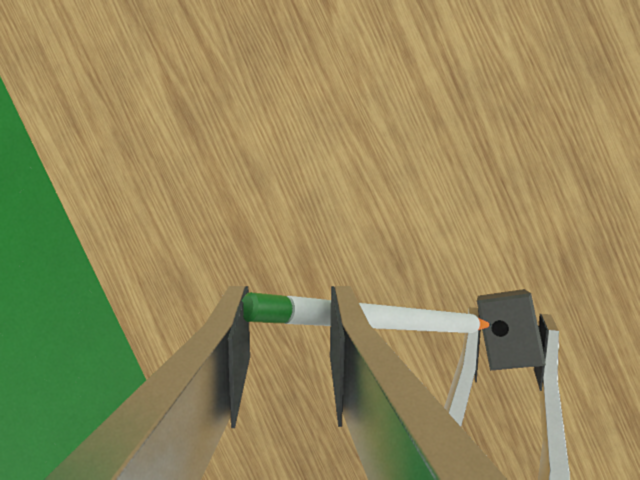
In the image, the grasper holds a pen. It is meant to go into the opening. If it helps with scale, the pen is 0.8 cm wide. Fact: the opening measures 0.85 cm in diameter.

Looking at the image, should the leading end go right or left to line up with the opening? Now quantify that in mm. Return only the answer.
right, 4 mm
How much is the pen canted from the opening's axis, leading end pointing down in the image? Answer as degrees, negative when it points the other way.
7
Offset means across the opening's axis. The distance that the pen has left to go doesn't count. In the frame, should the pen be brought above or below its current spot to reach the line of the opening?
Below
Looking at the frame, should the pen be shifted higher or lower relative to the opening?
Lower
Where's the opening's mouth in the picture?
(500, 328)
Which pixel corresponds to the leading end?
(491, 325)
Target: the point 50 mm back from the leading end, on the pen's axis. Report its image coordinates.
(429, 320)
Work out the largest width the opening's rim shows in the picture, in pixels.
18 px
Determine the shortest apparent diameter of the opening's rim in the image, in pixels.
16 px
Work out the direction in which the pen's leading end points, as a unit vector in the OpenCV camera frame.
[0.72, 0.16, 0.68]
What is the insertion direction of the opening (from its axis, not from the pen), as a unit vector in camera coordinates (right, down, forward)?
[0.33, 0.05, 0.94]
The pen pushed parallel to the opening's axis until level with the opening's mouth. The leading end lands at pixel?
(490, 318)
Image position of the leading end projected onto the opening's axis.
(501, 335)
